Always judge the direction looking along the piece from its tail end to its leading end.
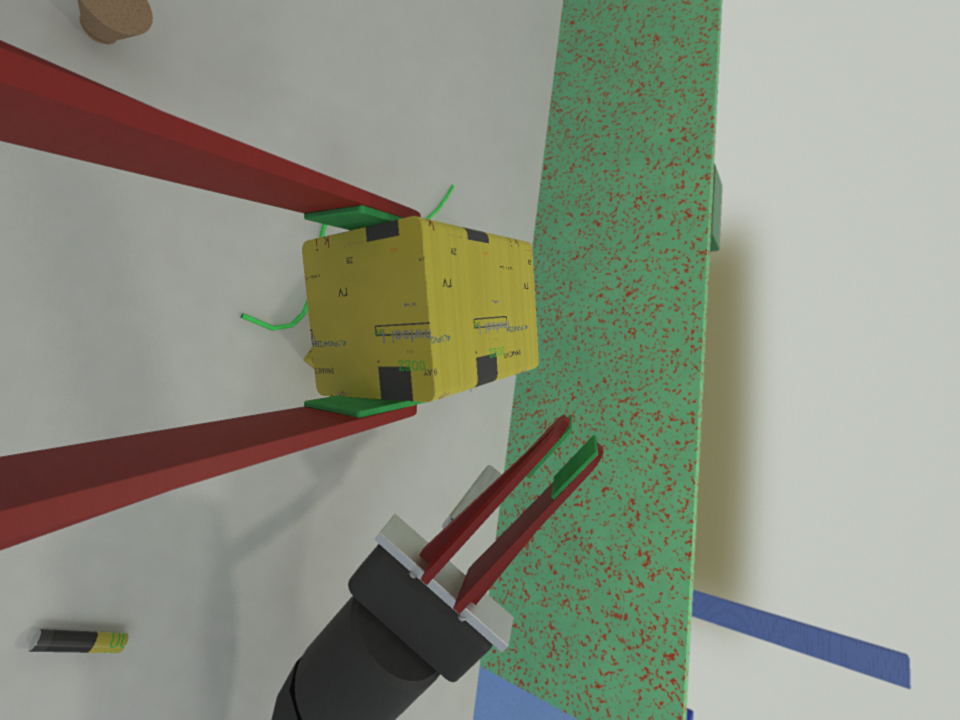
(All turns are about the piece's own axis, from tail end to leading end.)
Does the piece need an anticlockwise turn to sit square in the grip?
no

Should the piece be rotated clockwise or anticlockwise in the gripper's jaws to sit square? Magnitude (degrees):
4.6° clockwise
